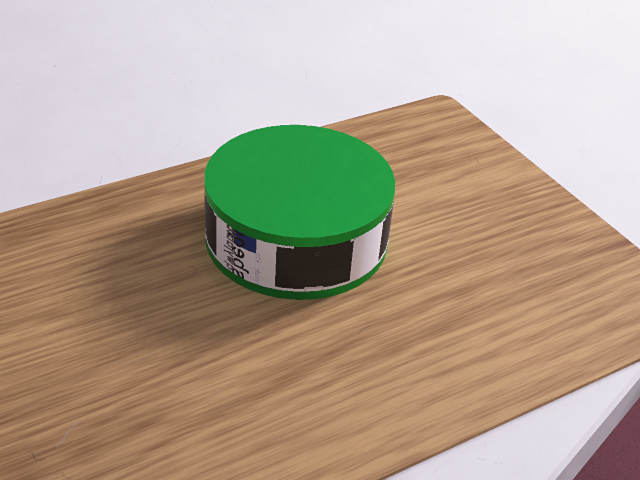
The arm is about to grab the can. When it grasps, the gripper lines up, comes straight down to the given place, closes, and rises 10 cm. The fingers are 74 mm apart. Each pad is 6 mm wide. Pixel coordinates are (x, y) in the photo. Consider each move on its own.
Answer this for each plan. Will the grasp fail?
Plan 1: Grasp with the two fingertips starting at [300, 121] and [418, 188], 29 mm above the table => Yes.
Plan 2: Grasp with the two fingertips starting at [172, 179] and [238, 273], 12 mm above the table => Yes.
